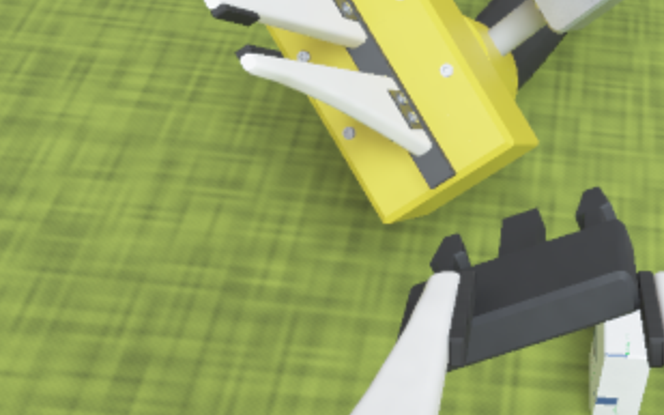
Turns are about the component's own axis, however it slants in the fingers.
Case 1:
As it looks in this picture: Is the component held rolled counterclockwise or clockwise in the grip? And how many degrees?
Counterclockwise, 20.0°
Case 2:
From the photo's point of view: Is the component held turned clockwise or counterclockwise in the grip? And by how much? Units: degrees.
Counterclockwise, 20.0°
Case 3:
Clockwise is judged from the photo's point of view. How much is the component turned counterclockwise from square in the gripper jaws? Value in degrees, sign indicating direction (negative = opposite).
20.0
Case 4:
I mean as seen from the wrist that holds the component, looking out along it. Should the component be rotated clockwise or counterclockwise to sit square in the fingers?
Clockwise
